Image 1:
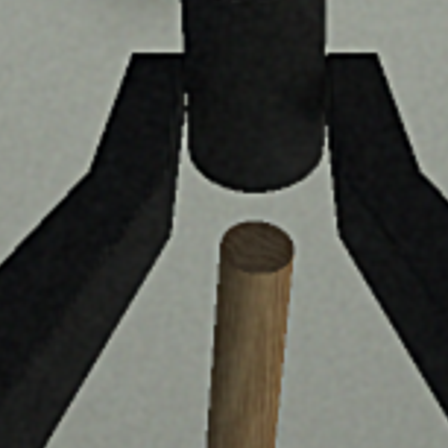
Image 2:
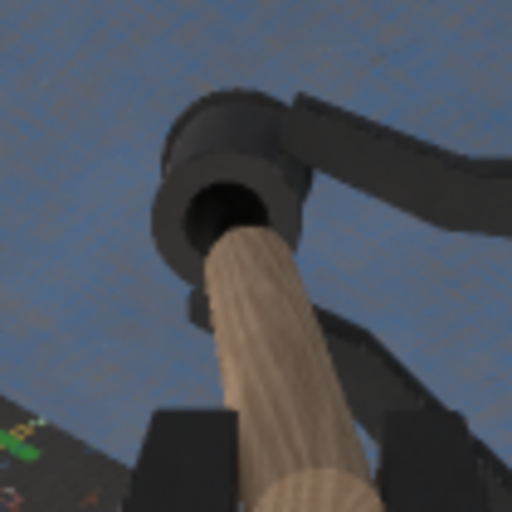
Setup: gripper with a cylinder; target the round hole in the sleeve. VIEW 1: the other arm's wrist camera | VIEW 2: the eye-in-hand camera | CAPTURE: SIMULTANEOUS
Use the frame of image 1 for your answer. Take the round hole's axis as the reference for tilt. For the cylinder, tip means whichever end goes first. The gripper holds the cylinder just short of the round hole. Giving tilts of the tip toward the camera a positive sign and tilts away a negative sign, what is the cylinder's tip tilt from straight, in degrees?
-4°
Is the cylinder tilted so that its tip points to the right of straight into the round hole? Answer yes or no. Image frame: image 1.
yes
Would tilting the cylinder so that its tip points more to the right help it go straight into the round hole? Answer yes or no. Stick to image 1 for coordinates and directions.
no
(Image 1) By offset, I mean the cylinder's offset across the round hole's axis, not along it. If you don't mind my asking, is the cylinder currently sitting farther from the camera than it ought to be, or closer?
closer
